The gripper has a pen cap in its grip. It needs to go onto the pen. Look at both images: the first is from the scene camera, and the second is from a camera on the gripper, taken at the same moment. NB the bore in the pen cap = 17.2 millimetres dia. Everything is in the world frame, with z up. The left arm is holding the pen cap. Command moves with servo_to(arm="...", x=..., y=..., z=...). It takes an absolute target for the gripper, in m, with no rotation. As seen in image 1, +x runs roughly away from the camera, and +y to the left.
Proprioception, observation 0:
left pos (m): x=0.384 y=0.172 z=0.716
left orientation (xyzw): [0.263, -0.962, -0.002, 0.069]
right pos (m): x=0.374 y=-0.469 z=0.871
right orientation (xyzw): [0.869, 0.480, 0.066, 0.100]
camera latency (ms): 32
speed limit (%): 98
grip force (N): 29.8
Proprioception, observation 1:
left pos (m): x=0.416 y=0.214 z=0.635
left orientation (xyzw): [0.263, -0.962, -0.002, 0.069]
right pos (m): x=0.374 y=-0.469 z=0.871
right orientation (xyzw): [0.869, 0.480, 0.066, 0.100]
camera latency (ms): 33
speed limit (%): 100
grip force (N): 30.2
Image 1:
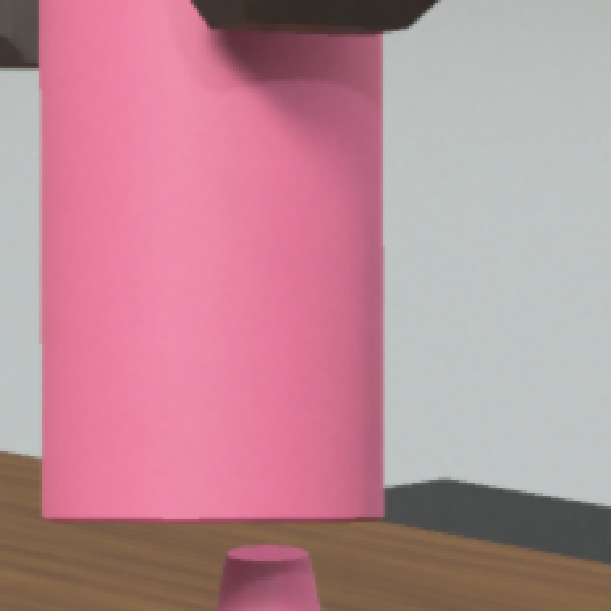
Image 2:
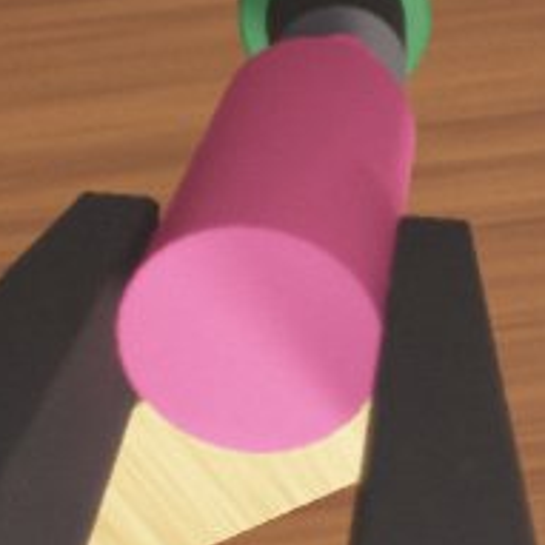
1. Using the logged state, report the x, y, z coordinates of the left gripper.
x=0.416 y=0.214 z=0.635
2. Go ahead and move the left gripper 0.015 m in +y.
servo_to(arm="left", x=0.416, y=0.229, z=0.635)
